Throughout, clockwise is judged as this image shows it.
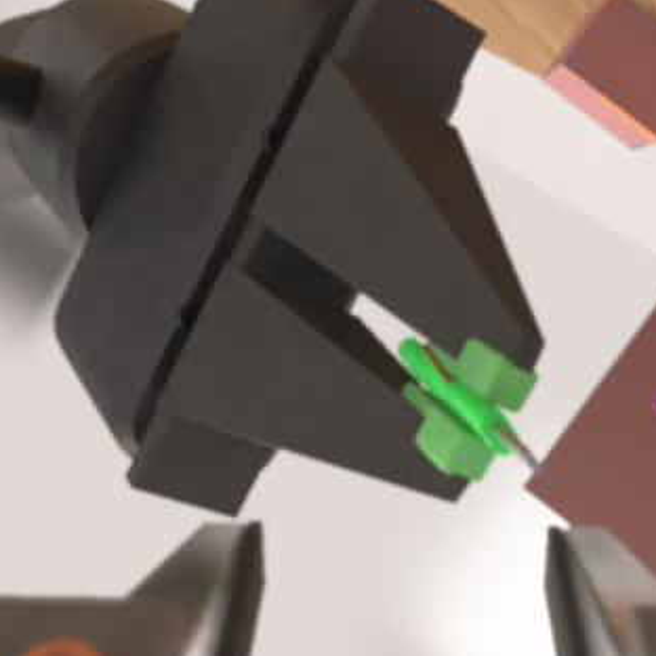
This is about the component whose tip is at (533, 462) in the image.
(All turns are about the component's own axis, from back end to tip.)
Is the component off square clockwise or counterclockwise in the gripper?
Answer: Clockwise
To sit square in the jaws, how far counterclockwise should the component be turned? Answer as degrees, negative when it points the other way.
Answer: 26.4
